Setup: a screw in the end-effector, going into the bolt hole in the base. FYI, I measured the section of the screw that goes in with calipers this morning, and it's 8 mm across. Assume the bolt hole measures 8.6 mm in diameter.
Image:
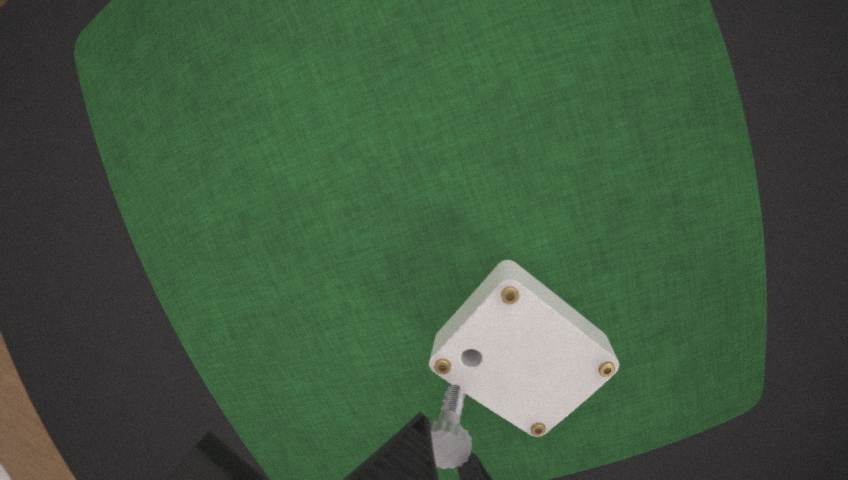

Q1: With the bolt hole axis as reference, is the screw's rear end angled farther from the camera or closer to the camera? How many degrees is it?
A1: 0°
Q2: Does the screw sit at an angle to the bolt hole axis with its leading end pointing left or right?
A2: Right
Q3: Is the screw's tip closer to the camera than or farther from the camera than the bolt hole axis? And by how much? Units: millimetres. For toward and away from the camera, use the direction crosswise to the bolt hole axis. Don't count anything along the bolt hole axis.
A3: Farther, 14.3 mm
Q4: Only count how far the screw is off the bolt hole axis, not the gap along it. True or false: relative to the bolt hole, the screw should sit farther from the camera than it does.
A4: False
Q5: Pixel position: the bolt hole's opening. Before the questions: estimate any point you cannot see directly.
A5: (471, 358)
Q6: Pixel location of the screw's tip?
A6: (456, 391)
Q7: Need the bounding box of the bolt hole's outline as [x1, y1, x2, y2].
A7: [460, 349, 482, 367]
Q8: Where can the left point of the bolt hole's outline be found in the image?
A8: (460, 357)
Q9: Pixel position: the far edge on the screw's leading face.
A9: (455, 399)
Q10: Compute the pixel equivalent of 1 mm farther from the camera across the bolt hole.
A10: 2.1
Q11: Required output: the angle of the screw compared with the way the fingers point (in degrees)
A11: 21°
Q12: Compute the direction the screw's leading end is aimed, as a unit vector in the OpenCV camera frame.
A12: [0.21, -0.28, 0.93]
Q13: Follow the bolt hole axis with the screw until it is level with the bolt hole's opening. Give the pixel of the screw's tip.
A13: (456, 386)
